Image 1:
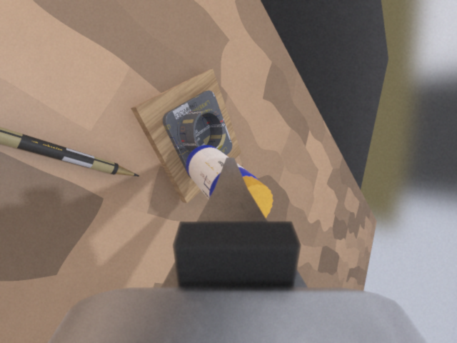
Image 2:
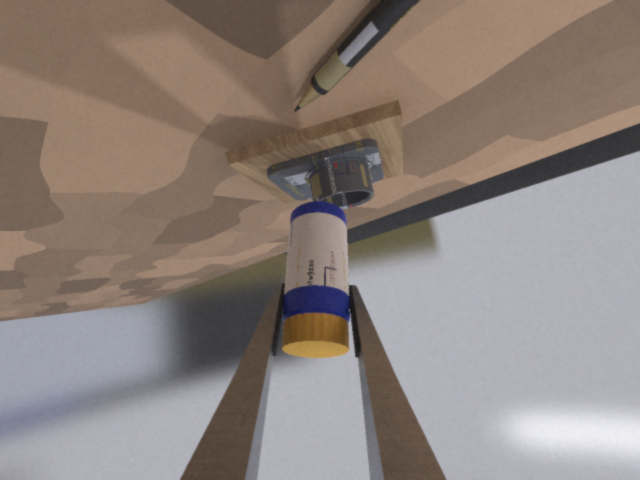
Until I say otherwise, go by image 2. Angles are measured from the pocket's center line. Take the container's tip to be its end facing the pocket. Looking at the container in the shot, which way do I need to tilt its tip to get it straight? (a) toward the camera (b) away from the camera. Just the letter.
a
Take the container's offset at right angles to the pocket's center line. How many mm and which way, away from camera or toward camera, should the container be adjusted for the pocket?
29.2 mm away from the camera.
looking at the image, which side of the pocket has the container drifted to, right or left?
left
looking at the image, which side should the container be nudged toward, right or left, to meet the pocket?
right
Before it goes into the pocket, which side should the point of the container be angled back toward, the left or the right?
It should be angled back toward the left.
